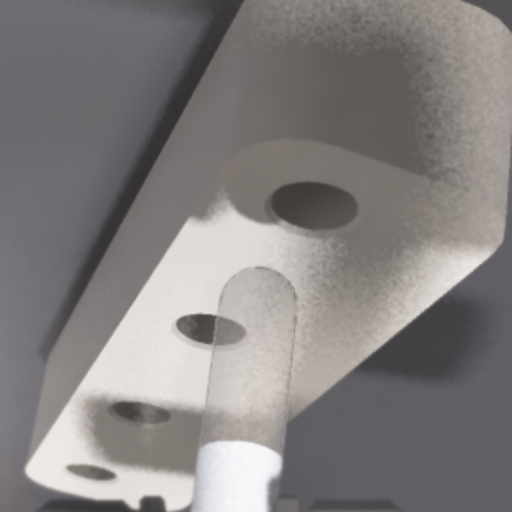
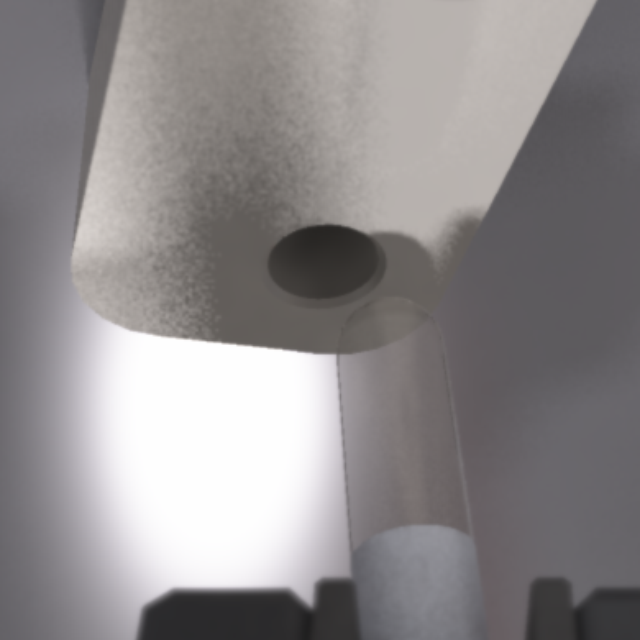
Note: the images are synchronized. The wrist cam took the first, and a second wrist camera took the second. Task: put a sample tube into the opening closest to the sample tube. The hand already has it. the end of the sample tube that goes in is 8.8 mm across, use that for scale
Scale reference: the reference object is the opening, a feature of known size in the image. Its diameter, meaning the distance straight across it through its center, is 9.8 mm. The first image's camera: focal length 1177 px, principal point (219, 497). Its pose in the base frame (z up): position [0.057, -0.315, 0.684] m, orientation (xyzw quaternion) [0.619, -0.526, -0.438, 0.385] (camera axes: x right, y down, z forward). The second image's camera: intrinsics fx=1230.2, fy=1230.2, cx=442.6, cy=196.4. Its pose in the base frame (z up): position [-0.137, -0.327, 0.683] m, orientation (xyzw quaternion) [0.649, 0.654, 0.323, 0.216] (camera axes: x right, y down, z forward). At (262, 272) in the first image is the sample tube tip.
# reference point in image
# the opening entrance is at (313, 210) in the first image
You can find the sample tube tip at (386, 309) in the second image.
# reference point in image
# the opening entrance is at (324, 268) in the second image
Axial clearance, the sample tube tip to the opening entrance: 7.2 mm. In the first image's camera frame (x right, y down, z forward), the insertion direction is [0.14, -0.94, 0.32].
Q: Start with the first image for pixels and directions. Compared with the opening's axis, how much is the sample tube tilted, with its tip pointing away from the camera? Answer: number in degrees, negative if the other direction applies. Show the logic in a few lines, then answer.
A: Tip at (262, 272)
20 mm back along its center line: (242, 438)
If it were straight, that would be at (238, 438)
The difference has a component of 1.2 px nearer to the camera
At about 3.52 px/mm, that's 1.2 / 3.52 = 0.3 mm
Its tail end leans asin(0.3 / 20) = 1° that way, so its tip points further from the camera
Answer: 1
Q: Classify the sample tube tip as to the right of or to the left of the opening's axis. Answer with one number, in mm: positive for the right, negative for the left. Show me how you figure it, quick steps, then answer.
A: Tip at (262, 272), opening at (313, 210)
Gap along the axis ≈ 7.2 mm
Pushed straight in, it lands at (270, 216)
Its miss has a component of 42.4 px to the left
Scale that way ≈ 8.95 px/mm
Offset = 42.4 / 8.95 = 4.7 mm
Answer: -4.7
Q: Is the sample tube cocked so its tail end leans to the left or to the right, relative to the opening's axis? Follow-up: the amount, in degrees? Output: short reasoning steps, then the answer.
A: Tip at (262, 272)
20 mm back along its center line: (242, 438)
If it were straight, that would be at (238, 438)
The difference has a component of 3.8 px to the right
At about 9.5 px/mm, that's 3.8 / 9.5 = 0.4 mm
Its tail end leans asin(0.4 / 20) = 1° that way, so its tip points to the left
Answer: 1° right
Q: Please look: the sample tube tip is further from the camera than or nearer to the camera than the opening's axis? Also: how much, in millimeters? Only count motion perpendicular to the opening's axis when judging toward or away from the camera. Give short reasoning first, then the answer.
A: The first image: tip at (262, 272), opening at (313, 210)
The second image: tip at (386, 309), opening at (324, 268)
Let g be the gap along the axis, d the offset away from the first image's camera, and s the offset to the right in the first image
s ≈ -4.7 mm
In the first image it looks 7.2 mm out along the axis: 0.84 g + 0.54 d + 0.01 s = 7.2
In the second image it looks 3.9 mm out along the axis: 0.75 g - 0.67 d - 0.01 s = 3.9
Solving: g = 7.2 mm, d = 2.3 mm
Answer: 2.3 mm further
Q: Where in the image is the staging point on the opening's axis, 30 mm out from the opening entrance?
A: (281, 461)
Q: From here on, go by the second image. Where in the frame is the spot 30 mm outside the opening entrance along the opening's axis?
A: (353, 584)
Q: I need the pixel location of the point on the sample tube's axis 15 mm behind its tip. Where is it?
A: (403, 467)
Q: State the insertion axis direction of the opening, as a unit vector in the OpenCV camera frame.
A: [-0.14, -0.70, 0.70]
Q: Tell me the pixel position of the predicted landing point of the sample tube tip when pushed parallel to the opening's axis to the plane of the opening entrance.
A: (377, 245)
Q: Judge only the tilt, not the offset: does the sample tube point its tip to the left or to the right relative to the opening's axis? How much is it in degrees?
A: 1° right
